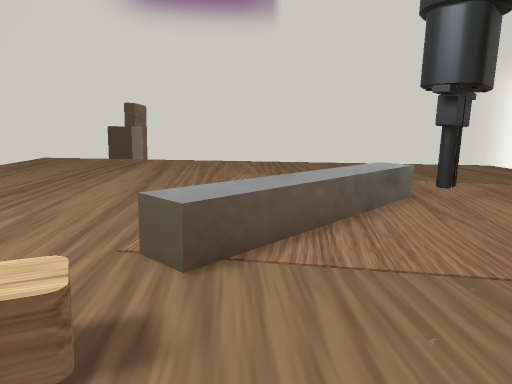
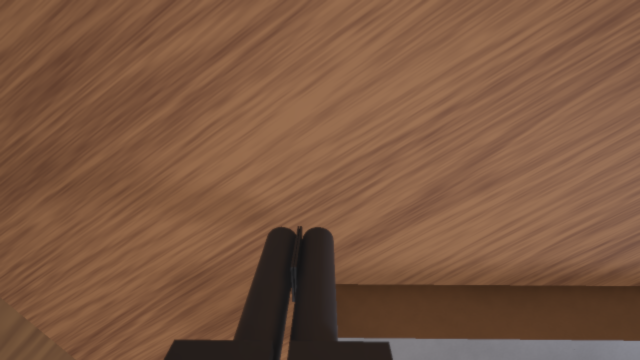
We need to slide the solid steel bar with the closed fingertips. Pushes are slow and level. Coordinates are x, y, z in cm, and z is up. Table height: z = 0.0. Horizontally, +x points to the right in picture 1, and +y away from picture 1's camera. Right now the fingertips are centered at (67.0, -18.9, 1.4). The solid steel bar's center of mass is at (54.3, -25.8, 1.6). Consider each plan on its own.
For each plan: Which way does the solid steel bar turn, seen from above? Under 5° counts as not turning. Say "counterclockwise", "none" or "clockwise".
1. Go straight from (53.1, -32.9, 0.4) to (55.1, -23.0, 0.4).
none
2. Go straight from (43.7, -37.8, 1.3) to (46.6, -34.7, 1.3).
none
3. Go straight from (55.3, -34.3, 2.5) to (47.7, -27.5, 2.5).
clockwise
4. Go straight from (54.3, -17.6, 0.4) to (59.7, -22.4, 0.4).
clockwise
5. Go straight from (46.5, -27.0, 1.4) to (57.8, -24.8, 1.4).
none
